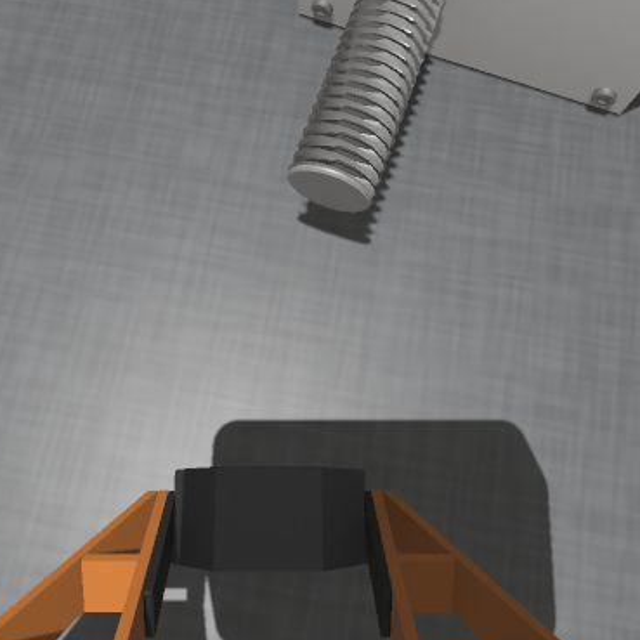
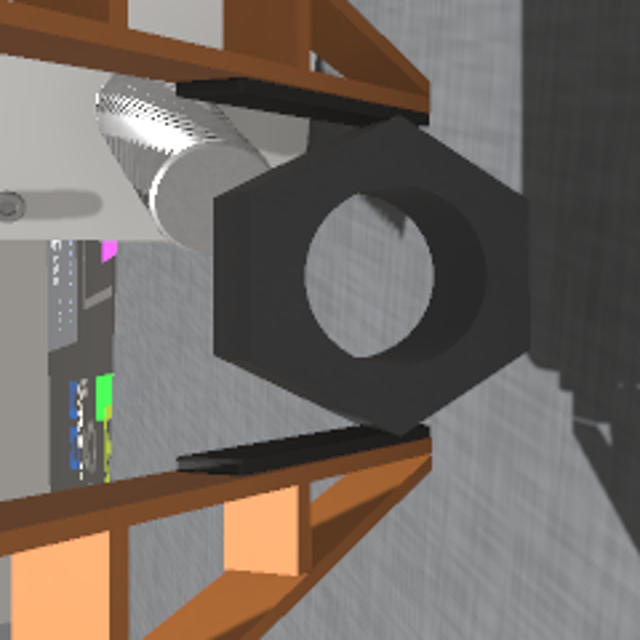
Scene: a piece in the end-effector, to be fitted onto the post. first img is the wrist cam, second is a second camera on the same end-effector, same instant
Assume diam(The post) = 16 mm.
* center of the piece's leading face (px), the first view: [269, 469]
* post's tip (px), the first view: [328, 192]
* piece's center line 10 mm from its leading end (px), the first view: [269, 538]
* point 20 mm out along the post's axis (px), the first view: [288, 298]
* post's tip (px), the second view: [218, 200]
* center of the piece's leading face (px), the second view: [352, 275]
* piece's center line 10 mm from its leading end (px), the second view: [386, 275]
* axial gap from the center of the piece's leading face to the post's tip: 0.0461 m
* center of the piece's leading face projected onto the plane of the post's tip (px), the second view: [243, 152]
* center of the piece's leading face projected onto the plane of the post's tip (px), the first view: [362, 209]

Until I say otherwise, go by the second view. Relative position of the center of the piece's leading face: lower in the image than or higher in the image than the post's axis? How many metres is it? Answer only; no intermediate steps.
0.0056 m higher

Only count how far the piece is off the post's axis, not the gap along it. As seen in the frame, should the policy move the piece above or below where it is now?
Below

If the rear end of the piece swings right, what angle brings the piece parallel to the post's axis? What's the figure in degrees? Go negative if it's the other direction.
-5

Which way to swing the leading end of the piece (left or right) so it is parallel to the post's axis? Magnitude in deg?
5° right

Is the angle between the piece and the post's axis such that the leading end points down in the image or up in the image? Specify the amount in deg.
19° down

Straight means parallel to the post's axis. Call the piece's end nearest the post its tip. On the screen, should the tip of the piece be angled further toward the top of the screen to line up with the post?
Yes

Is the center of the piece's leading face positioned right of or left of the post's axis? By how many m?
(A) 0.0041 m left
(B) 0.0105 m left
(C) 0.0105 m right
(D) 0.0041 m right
D

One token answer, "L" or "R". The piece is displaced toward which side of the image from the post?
R

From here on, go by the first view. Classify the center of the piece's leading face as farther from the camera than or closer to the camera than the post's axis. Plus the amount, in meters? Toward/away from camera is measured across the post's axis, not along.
0.0022 m farther
